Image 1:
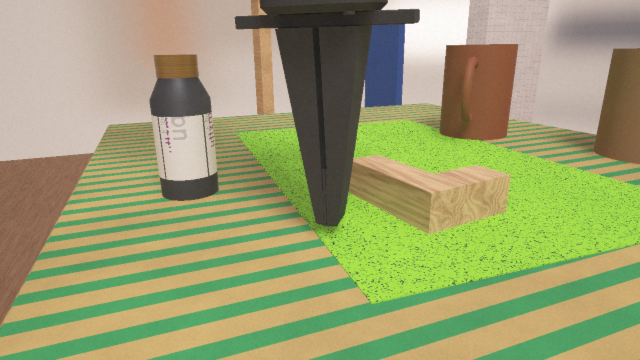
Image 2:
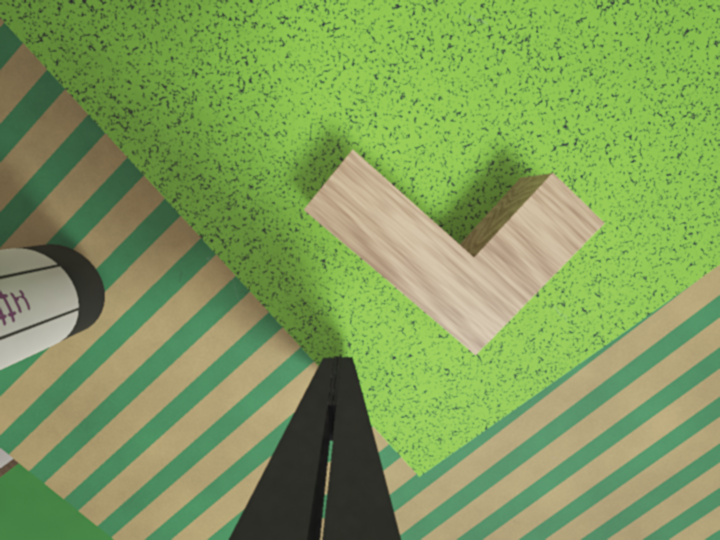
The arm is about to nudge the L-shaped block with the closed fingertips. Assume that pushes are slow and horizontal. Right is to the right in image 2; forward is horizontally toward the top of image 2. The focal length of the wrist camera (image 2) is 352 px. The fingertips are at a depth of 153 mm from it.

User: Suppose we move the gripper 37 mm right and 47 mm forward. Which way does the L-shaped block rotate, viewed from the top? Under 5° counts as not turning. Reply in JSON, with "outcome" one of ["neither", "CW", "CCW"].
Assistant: {"outcome": "neither"}

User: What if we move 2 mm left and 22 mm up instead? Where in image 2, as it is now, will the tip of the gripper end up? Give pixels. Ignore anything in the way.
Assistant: (331, 398)
